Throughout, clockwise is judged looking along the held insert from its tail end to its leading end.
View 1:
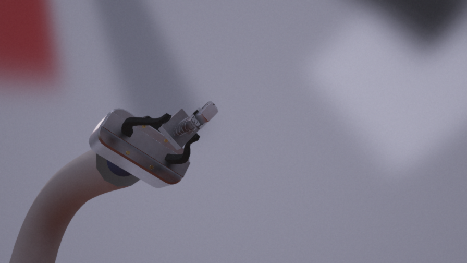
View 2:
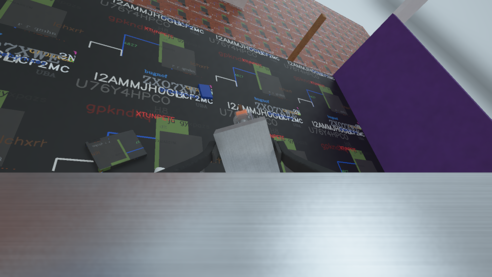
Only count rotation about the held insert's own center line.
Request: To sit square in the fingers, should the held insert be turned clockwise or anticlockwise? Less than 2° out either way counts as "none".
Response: Clockwise

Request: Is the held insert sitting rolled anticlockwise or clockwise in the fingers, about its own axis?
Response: Anticlockwise
